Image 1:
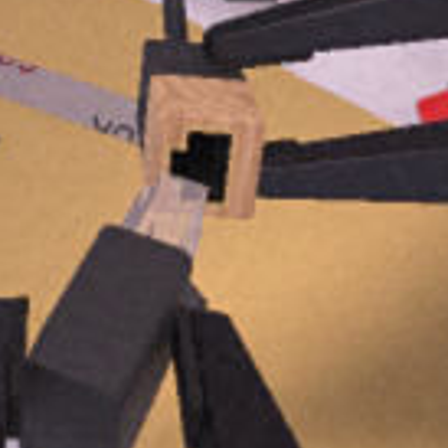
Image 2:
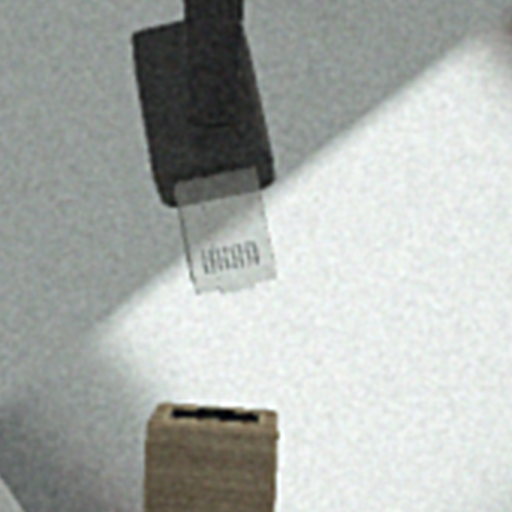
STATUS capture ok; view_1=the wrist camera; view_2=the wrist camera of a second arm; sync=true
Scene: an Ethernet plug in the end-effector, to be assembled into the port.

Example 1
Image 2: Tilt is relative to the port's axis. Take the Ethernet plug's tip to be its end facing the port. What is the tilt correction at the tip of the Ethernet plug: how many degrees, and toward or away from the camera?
23.1° away from the camera
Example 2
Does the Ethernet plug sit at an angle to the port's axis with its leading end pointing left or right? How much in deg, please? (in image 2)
right, 12.6°
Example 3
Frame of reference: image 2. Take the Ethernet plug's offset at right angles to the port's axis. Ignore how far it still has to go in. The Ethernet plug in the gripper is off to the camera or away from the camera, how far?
Away from the camera, 5.8 mm.
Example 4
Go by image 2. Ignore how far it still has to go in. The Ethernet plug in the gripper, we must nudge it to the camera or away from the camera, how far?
To the camera, 5.8 mm.
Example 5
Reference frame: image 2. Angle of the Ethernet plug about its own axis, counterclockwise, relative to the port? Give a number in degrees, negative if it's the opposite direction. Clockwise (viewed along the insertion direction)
-1.7
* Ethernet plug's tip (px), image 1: (180, 210)
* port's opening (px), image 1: (206, 167)
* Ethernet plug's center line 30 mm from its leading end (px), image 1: (98, 368)
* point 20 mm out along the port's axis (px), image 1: (223, 233)
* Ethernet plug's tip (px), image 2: (235, 280)
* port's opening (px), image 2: (214, 416)
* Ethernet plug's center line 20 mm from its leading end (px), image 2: (210, 152)
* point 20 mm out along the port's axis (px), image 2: (221, 266)
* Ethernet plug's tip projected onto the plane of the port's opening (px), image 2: (229, 408)
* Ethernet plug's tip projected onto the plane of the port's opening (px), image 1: (168, 153)
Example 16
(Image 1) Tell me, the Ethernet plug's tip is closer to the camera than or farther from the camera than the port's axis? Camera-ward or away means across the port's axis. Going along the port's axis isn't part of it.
closer
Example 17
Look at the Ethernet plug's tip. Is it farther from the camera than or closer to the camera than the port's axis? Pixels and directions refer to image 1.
closer
